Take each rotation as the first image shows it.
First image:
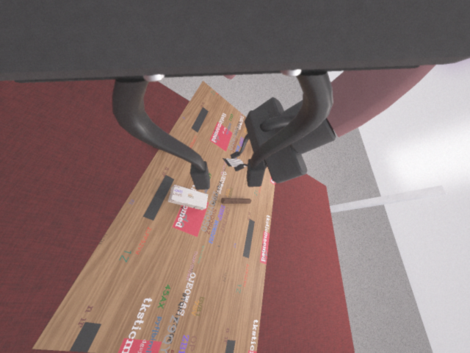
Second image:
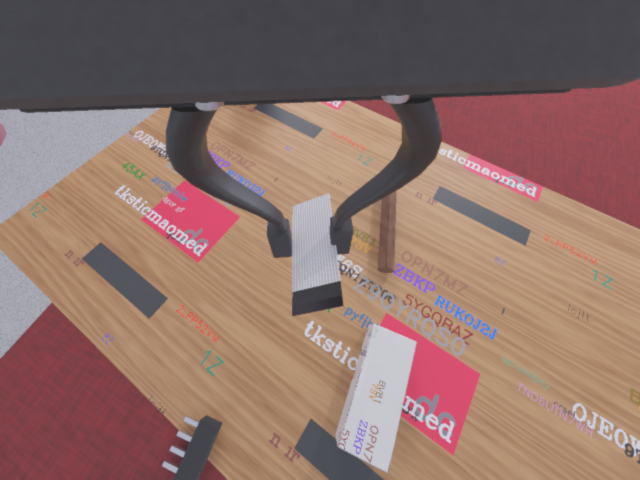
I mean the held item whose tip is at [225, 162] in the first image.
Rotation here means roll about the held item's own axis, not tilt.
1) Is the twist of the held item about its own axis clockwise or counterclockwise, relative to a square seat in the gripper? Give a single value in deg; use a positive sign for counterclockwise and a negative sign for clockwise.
23
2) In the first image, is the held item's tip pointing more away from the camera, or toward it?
toward
